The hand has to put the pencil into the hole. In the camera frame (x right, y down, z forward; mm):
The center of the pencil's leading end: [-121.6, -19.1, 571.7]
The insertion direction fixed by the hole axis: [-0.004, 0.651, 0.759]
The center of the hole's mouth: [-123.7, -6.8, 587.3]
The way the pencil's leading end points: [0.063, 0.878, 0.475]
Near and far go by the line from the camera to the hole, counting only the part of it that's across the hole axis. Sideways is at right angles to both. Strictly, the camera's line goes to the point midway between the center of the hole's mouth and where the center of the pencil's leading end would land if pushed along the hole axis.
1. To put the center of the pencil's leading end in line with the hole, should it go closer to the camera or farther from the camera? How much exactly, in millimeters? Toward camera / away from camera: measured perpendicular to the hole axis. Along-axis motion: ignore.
farther, 1.5 mm

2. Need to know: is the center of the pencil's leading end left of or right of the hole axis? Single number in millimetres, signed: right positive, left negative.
1.6

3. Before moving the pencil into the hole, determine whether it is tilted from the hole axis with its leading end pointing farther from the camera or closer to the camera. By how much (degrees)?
closer, 21.2°
